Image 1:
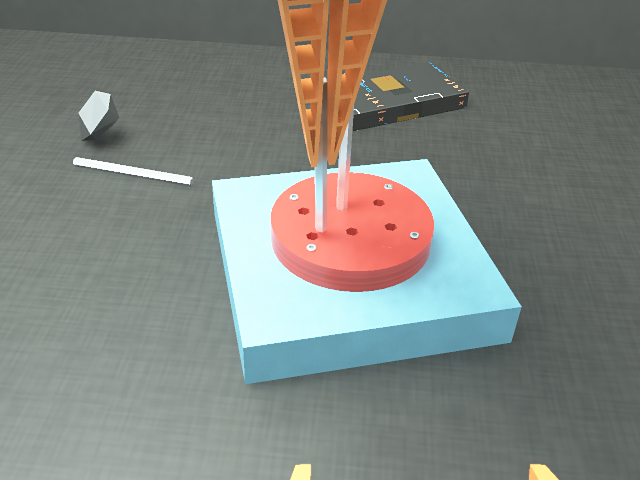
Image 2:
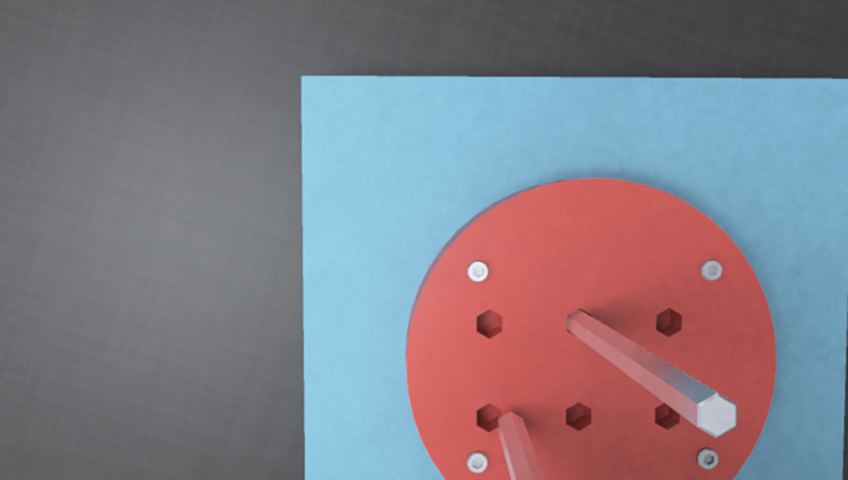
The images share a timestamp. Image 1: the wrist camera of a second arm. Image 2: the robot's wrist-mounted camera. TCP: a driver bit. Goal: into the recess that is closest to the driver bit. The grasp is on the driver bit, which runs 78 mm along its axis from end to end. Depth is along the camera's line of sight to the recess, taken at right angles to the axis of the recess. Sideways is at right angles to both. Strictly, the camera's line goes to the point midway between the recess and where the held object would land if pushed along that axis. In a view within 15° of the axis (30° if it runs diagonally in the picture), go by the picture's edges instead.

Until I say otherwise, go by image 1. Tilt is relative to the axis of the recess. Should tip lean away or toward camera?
toward
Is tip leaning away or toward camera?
away
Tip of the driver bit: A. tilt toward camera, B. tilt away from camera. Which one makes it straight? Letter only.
A
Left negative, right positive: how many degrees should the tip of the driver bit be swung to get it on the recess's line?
-2°
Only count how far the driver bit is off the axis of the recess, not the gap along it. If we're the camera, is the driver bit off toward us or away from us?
away from us
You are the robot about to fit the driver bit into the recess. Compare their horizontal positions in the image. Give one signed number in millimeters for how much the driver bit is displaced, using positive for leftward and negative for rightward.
-3.9 mm
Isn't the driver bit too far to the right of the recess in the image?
Yes
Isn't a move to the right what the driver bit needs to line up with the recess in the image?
No
